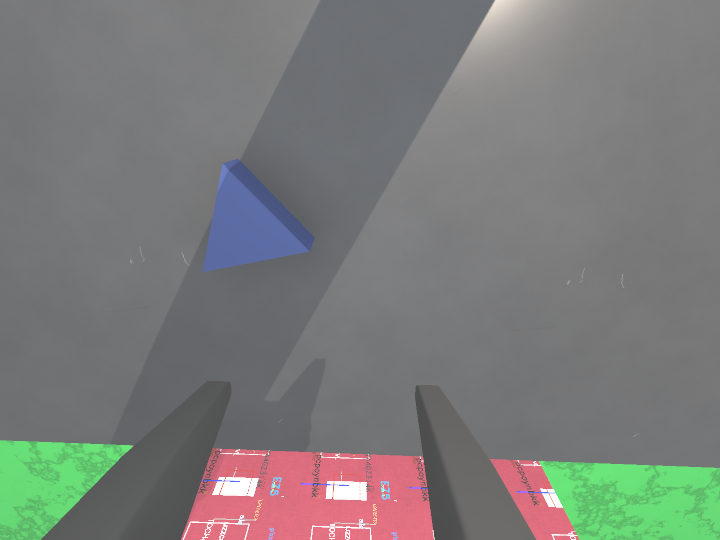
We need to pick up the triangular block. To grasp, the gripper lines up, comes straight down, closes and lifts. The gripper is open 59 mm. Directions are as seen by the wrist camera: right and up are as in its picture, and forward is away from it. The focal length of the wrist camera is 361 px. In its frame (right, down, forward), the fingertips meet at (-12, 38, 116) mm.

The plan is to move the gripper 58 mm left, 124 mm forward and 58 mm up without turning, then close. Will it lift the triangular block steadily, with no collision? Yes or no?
No
